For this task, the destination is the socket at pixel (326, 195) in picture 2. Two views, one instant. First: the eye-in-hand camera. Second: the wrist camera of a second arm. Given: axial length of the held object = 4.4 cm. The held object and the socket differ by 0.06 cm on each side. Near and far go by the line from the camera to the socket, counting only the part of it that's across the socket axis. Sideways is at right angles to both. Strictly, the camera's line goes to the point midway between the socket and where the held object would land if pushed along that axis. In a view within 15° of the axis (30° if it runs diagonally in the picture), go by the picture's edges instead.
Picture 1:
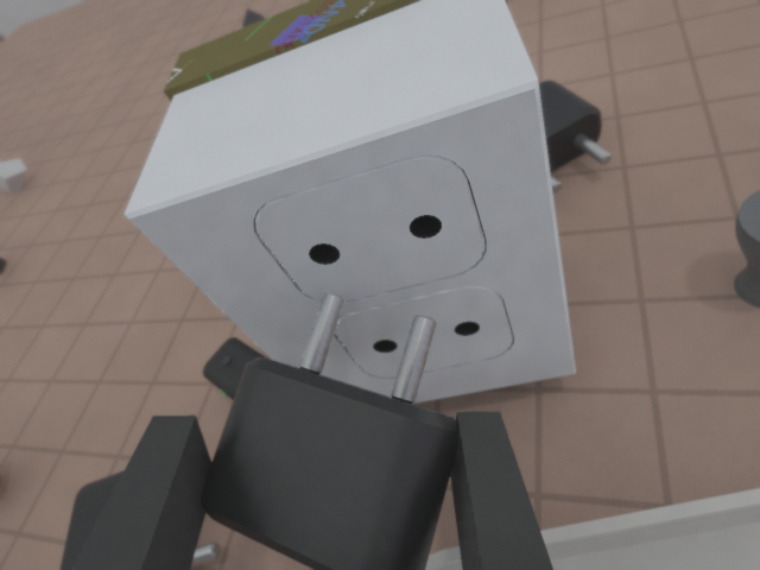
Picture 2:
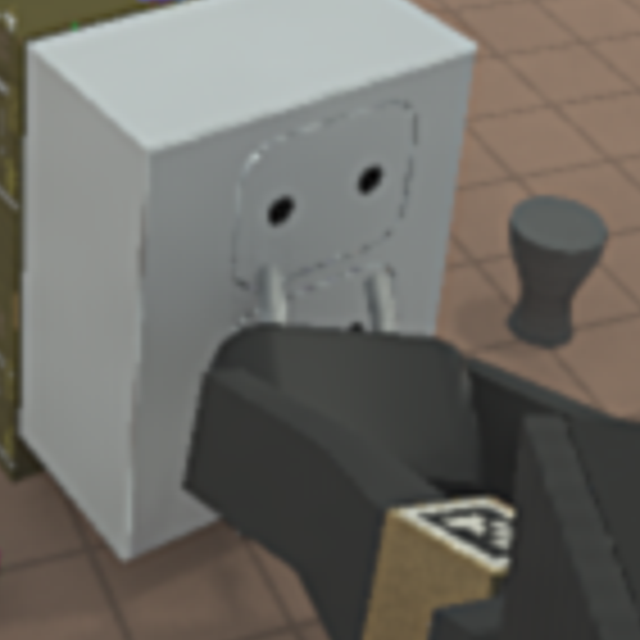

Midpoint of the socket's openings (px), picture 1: (373, 241)
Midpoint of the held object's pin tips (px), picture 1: (378, 305)
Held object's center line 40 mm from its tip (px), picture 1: (311, 523)
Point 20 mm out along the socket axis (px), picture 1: (376, 335)
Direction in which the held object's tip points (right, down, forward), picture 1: [0.29, -0.94, 0.18]
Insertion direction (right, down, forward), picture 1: [-0.02, -0.77, 0.63]
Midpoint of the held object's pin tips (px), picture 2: (322, 274)
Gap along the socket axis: 0.0051 m
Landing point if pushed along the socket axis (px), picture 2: (304, 259)
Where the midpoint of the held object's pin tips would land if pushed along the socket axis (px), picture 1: (378, 284)
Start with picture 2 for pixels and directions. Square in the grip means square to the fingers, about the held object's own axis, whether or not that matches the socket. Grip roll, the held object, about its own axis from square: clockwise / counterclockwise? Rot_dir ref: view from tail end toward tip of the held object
Counterclockwise
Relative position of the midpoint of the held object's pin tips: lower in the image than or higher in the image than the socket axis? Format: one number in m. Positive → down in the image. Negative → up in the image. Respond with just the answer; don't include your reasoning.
0.0106
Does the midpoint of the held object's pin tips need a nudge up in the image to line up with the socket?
Yes
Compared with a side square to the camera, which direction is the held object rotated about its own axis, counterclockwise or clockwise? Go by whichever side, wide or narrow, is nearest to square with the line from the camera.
Clockwise
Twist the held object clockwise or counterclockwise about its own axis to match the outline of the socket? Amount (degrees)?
Counterclockwise, 4.5°
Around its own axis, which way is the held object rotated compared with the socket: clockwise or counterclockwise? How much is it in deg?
Clockwise, 4.5°
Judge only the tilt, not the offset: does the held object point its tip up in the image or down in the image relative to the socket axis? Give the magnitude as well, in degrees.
Up, 33.0°
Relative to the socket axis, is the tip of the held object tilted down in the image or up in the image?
Up
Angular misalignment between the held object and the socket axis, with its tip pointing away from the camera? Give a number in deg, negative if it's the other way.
5.3
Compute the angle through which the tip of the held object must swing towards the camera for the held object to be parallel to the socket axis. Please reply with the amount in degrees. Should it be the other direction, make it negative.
5.3
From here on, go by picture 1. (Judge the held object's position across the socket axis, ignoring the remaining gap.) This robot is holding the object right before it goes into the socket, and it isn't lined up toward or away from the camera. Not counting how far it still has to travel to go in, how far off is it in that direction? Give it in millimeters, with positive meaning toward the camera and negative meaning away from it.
-12.3 mm
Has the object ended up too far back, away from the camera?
Yes
